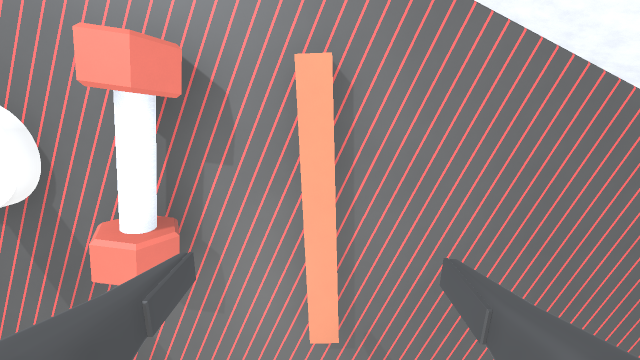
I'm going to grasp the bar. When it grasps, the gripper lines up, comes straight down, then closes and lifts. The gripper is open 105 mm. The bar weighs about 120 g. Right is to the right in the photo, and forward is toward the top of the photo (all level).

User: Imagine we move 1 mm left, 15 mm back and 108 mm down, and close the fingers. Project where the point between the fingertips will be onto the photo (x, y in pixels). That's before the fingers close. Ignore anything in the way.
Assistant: (318, 212)

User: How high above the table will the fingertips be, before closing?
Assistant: 9 mm

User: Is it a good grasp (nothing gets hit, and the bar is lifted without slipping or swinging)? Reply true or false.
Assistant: true

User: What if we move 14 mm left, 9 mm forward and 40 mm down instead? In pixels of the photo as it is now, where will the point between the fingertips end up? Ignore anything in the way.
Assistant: (295, 214)

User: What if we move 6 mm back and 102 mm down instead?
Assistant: (319, 204)

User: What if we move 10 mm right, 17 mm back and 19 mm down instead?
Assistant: (338, 277)

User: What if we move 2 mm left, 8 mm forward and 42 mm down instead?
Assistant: (316, 214)

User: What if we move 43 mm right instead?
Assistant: (419, 269)

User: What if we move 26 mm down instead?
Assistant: (318, 241)

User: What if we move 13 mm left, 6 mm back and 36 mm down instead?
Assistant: (296, 243)

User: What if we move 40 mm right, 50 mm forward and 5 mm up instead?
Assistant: (428, 153)
